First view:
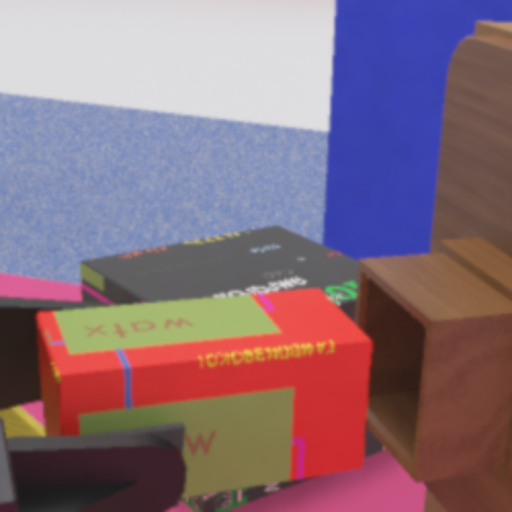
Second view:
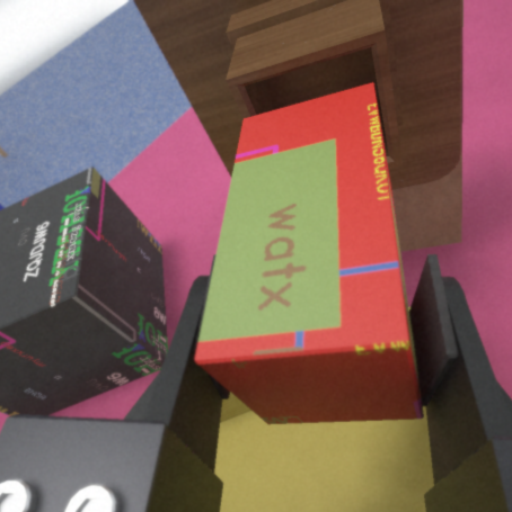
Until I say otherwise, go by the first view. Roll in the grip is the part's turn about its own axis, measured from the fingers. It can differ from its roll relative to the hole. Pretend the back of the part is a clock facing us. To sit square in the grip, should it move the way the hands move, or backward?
It should move the way the hands move, 14°.
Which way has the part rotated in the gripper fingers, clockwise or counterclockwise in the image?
Counterclockwise
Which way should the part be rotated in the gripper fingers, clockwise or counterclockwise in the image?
Clockwise
